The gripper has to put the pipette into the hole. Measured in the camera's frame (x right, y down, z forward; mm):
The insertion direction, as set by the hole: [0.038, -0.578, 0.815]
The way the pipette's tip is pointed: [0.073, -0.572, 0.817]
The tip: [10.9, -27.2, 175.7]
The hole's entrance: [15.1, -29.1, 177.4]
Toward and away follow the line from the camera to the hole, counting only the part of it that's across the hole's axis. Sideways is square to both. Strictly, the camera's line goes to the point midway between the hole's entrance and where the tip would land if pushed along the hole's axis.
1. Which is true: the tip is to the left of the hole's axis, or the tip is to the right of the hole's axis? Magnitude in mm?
4 mm left
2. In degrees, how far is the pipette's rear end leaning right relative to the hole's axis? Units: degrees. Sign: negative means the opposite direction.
-2.0
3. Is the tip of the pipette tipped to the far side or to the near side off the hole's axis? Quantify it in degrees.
0.5 degrees to the far side
